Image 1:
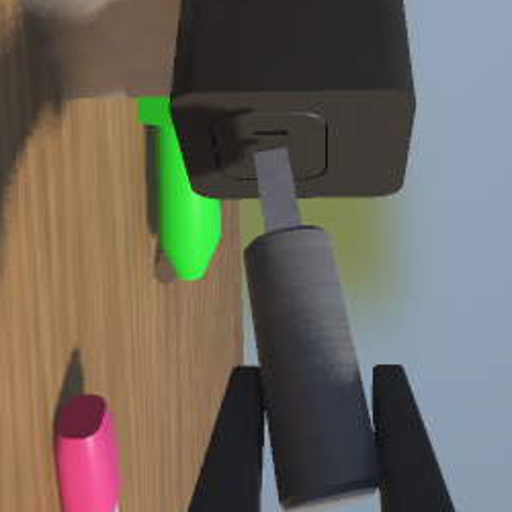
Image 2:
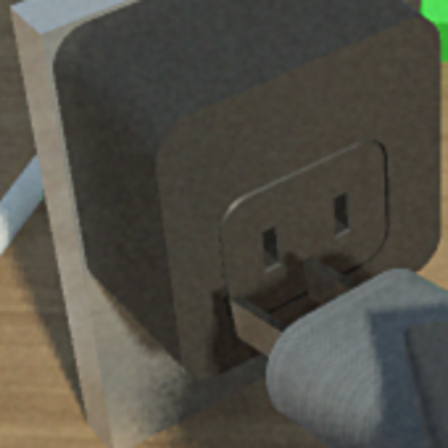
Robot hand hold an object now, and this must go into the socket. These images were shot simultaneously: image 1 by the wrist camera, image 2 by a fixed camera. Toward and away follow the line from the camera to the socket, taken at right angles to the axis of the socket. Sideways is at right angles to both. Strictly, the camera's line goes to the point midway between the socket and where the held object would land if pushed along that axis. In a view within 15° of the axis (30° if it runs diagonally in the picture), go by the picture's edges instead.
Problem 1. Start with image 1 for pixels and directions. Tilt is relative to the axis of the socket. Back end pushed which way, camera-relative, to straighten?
Toward the camera.

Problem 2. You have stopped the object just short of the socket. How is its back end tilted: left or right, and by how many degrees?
Right, 11°

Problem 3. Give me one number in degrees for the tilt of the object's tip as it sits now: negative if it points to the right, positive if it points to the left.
+11°

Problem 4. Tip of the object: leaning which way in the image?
Left

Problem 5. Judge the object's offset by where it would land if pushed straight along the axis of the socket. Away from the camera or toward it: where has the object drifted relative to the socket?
Toward it

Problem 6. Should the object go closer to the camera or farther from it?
Farther
